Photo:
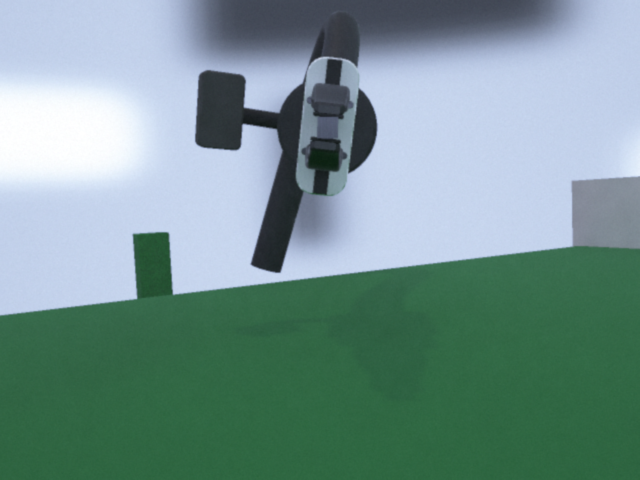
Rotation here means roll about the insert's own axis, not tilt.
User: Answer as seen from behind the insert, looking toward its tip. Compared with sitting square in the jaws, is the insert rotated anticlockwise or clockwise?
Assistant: Clockwise

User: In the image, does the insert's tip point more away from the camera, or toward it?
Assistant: Toward
